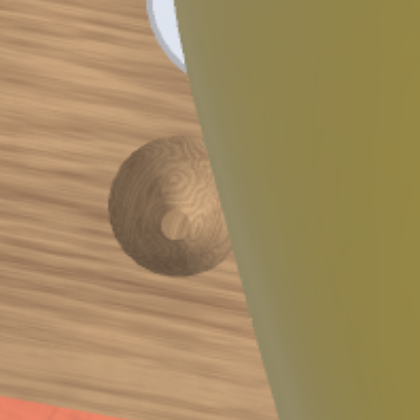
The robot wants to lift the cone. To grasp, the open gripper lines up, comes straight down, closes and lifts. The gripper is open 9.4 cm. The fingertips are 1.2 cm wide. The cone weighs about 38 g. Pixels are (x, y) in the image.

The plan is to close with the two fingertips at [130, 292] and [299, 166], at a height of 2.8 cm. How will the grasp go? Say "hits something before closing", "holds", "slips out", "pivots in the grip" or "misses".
slips out
